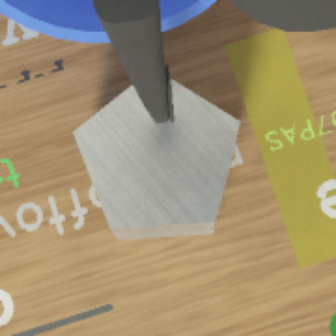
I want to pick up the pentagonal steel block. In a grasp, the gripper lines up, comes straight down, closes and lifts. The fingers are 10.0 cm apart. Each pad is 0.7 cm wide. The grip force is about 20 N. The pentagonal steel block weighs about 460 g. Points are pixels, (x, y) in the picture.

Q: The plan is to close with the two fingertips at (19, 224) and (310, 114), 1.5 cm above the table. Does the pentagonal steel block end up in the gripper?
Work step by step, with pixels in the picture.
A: Way in: clear.
The fingers overlap it by 1.9 cm from their tips.
Width at the pads: 4.8 cm
Once gripped, the pads press on it head-on.
Weight: about 460 g
Center of mass: (160, 163), 0.4 cm horizontally from the middle of where it's gripped
The pads can hold that.
Answer: Yes.
